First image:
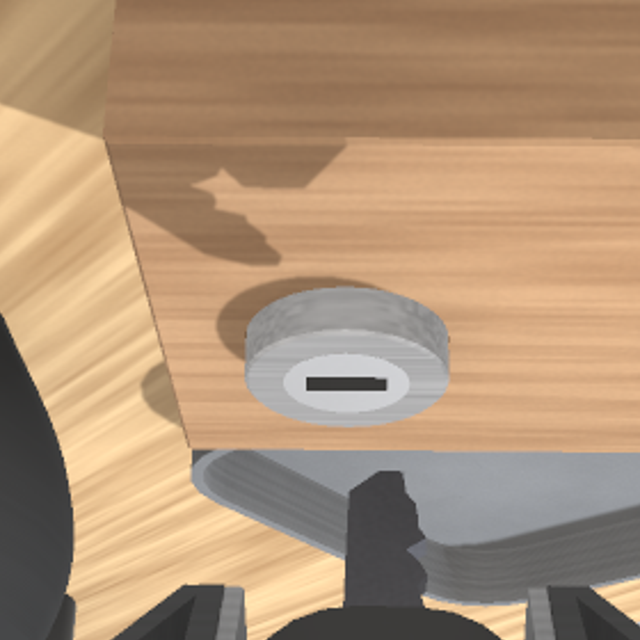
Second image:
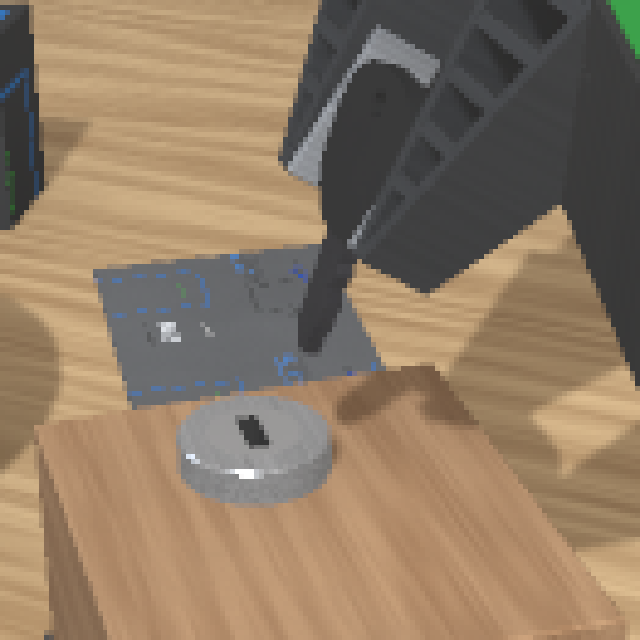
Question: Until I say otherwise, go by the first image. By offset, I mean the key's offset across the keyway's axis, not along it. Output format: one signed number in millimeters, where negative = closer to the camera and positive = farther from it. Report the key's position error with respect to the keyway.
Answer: -7.8
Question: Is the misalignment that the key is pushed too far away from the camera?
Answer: No
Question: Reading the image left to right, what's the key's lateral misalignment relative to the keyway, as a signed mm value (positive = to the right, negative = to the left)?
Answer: +4.9 mm
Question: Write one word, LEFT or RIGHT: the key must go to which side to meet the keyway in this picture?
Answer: LEFT
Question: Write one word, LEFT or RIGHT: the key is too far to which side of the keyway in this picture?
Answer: RIGHT
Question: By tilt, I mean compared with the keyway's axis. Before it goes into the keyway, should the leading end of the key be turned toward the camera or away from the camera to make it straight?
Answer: toward
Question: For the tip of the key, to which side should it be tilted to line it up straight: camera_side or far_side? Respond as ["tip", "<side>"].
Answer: ["tip", "camera_side"]
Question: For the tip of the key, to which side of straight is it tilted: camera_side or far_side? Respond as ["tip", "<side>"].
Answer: ["tip", "far_side"]
